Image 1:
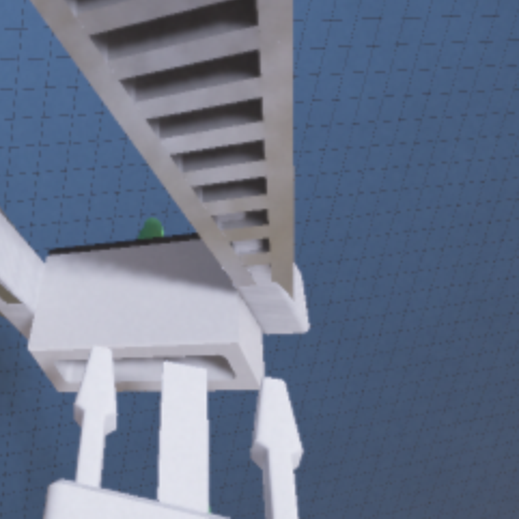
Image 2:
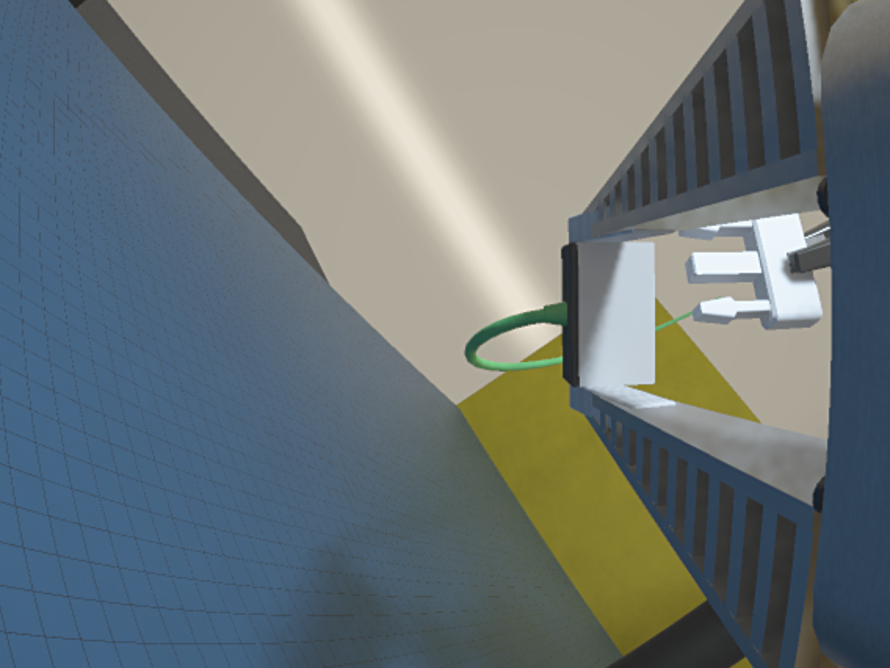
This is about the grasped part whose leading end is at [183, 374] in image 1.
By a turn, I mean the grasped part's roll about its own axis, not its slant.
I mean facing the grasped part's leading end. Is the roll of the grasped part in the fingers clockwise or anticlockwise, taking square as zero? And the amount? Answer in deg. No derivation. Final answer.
anticlockwise, 27 degrees

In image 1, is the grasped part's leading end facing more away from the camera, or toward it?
away

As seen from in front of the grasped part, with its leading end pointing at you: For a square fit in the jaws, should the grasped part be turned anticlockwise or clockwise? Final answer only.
clockwise

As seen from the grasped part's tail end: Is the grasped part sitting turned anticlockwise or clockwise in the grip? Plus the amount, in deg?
clockwise, 27 degrees
